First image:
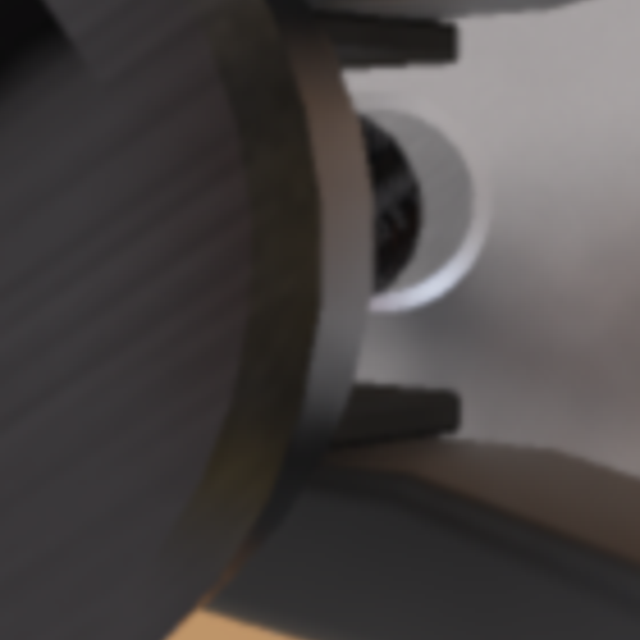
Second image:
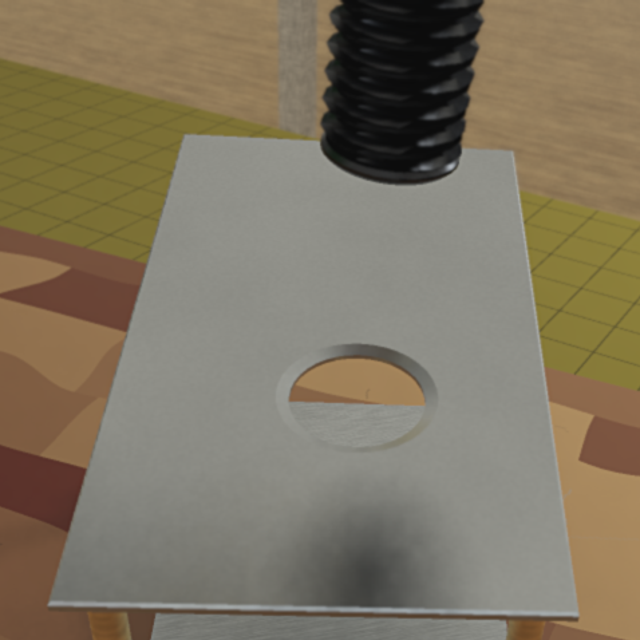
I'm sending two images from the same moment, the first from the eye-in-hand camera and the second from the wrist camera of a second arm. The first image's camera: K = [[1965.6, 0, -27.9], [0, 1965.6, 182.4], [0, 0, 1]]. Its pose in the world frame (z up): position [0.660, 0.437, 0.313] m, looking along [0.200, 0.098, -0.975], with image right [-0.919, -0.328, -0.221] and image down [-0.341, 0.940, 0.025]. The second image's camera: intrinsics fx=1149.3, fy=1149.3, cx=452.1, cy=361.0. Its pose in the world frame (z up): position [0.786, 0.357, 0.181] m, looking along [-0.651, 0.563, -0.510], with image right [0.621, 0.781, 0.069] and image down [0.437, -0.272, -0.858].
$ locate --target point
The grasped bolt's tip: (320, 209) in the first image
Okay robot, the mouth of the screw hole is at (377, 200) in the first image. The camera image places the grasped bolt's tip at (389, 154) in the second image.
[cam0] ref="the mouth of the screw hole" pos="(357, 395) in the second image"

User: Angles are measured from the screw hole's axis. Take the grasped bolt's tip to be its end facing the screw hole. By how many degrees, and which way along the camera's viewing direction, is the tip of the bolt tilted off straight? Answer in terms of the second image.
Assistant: 5.0° toward the camera

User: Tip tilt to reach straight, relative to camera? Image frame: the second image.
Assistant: 5.0° away from the camera.

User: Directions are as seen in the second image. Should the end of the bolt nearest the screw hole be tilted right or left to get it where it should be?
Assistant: right

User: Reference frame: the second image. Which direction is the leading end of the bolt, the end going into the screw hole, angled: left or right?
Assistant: left

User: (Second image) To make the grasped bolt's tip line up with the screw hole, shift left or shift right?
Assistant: Left

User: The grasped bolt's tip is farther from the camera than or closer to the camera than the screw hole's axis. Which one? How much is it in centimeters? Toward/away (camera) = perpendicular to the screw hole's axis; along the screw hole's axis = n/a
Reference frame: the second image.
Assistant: 0.4 cm farther
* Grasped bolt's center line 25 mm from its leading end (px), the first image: (274, 212)
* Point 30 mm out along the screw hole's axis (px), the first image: (342, 168)
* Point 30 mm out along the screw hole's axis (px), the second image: (362, 237)
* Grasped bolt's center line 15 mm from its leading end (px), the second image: (402, 49)
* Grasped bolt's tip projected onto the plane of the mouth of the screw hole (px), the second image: (379, 379)
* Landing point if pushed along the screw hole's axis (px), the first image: (372, 245)

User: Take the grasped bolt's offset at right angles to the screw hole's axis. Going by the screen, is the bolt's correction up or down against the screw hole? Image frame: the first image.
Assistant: The correction is up on the screen.

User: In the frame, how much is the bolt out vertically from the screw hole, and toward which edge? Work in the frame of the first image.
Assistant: 5 mm, toward the bottom edge
